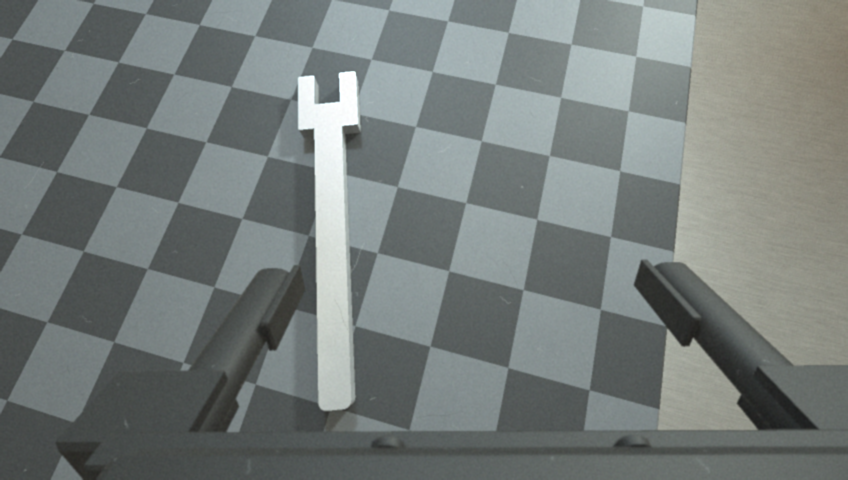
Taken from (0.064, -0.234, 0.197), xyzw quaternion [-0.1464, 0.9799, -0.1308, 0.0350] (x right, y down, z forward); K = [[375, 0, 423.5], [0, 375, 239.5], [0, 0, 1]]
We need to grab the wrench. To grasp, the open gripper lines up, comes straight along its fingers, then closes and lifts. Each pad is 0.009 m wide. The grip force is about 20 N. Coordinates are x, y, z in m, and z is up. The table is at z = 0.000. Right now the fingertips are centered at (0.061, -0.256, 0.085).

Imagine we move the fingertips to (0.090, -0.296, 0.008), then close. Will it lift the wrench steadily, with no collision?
No

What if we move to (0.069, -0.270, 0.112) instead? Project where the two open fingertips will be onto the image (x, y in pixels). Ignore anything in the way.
(258, 194) and (670, 185)

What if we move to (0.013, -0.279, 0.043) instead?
(465, 276) and (711, 272)

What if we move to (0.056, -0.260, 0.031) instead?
(357, 291) and (584, 288)

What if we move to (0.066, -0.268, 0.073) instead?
(312, 246) and (606, 241)

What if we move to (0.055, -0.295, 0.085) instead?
(363, 170) and (672, 163)

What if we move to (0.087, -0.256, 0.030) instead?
(292, 281) and (513, 278)
